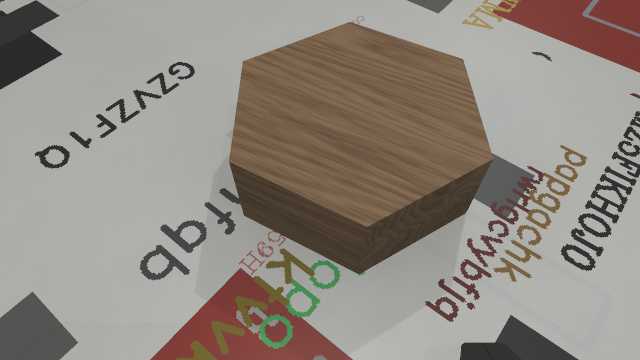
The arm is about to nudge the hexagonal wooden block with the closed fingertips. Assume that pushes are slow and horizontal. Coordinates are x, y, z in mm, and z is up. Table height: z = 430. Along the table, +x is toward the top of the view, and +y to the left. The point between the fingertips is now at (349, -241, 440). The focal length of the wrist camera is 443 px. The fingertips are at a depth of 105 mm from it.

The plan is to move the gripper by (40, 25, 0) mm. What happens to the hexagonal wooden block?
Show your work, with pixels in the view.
The push goes from (479, 351) to (363, 208).
In the view, it goes mostly up.
The center of mass is at (354, 137). Projected to the push's height, it's at (353, 144).
The push's line passes left of the center of mass.
Pushing up, left of the center of mass, turns it clockwise.
Answer: It slides, and turns clockwise by about 10° (seen from above).
